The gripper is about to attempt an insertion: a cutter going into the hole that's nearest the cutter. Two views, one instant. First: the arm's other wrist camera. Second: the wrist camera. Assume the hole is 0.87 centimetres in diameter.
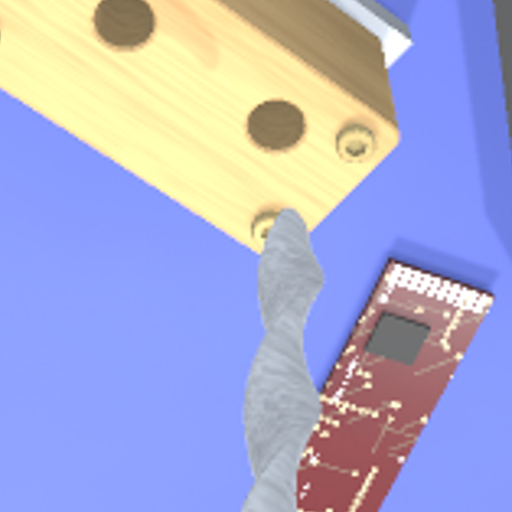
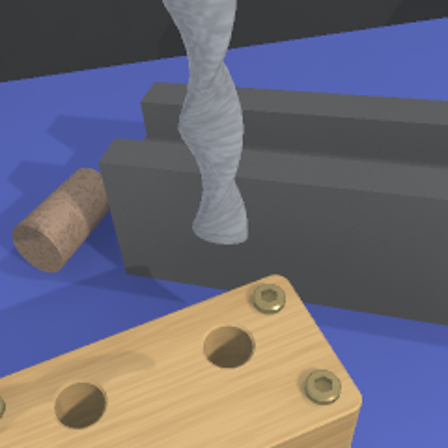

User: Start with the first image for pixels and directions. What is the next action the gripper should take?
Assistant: Tilt the cutter's rear end 4° to the right, pivoting on its leading end. Shift the cutter 2 mm to the left and 2 mm further from the camera. Then guide it straight in.
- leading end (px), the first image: (294, 232)
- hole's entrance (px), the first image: (276, 126)
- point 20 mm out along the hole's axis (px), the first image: (277, 208)
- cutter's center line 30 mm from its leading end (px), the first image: (282, 414)
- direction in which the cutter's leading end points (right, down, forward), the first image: [0.06, -0.43, 0.90]
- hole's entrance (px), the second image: (227, 345)
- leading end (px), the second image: (220, 233)
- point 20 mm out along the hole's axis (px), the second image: (225, 276)
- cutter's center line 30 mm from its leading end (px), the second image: (205, 77)
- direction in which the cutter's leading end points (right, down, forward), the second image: [0.11, 0.55, 0.83]
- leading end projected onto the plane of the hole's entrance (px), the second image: (224, 333)
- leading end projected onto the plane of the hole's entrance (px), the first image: (289, 117)

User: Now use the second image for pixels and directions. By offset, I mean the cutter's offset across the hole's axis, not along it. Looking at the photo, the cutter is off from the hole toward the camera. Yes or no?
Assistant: No

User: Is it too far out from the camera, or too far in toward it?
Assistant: Too far out from the camera, 2 mm.
